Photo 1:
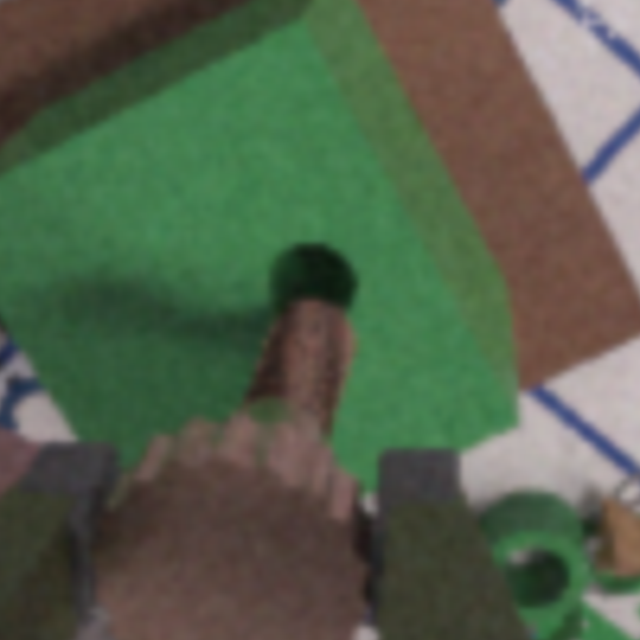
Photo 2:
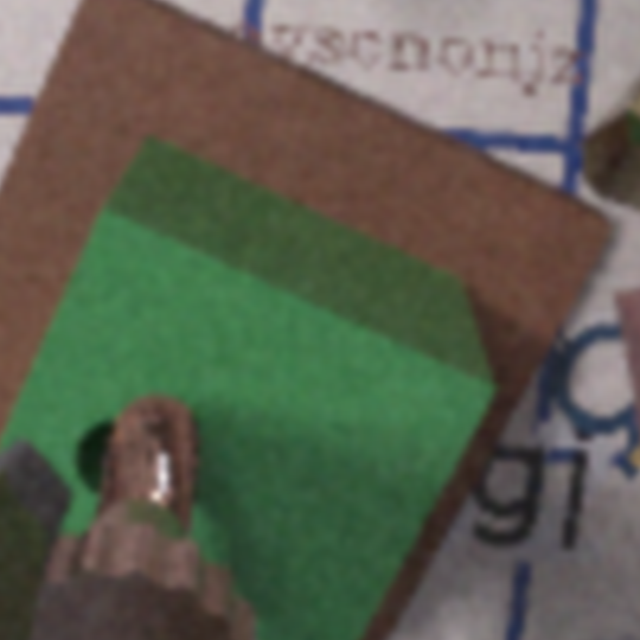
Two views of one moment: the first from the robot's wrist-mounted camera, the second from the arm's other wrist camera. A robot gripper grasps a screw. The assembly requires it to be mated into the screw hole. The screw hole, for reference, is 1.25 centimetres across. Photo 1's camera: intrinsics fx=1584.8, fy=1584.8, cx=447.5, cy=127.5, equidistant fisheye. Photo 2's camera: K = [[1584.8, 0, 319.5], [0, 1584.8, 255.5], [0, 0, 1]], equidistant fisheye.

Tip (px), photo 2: (158, 432)
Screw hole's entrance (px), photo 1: (312, 284)
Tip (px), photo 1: (314, 338)
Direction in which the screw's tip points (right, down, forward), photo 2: [-0.03, -0.28, 0.96]
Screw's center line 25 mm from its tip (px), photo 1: (288, 411)
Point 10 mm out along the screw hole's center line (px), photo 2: (109, 488)
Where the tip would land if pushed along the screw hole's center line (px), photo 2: (158, 429)
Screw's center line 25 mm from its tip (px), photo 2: (144, 510)
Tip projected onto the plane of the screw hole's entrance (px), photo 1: (315, 335)
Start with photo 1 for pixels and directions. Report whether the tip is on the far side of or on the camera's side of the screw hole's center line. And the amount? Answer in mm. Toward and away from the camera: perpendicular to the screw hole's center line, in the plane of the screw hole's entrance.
7.3 mm to the far side
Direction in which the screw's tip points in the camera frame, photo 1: [0.05, -0.24, 0.97]
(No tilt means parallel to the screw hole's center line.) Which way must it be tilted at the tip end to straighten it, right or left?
left
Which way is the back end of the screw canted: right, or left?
It's canted left.
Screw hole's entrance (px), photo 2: (118, 461)
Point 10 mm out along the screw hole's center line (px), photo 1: (306, 310)
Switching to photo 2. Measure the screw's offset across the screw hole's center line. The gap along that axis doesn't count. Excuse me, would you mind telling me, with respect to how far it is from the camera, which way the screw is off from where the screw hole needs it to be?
Too near the camera
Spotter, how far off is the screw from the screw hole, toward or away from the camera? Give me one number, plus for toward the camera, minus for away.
+6.3 mm
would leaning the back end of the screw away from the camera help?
no
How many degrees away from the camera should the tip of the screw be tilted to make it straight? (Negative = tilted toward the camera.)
1.7°
